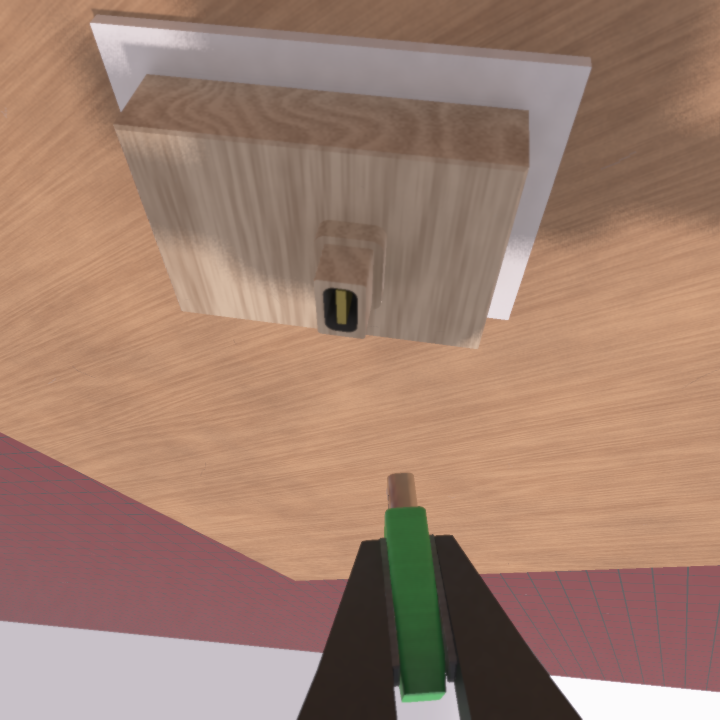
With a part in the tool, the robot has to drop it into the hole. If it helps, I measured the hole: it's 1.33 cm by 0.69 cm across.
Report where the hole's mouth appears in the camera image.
(340, 311)
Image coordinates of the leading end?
(399, 483)
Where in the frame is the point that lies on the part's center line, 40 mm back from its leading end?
(420, 675)
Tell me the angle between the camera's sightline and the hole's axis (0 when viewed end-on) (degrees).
51 degrees
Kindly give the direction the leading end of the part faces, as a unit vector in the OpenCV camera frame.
[-0.06, -0.82, 0.57]
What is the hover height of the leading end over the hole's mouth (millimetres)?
17 mm
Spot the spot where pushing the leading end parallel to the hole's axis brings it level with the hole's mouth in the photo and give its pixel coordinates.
(407, 420)
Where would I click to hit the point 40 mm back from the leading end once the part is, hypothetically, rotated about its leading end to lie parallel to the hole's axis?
(375, 673)
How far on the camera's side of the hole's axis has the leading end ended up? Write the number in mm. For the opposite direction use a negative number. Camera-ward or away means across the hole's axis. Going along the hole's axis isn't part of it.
-38
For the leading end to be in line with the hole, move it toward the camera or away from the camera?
toward
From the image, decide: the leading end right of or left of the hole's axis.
right
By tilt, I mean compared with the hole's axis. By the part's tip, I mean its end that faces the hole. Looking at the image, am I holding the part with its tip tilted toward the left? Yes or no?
Yes
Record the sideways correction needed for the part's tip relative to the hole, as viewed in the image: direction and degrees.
Right, 13°
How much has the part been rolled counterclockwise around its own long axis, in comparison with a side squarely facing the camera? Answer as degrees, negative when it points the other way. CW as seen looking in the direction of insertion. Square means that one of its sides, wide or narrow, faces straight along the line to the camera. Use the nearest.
-5
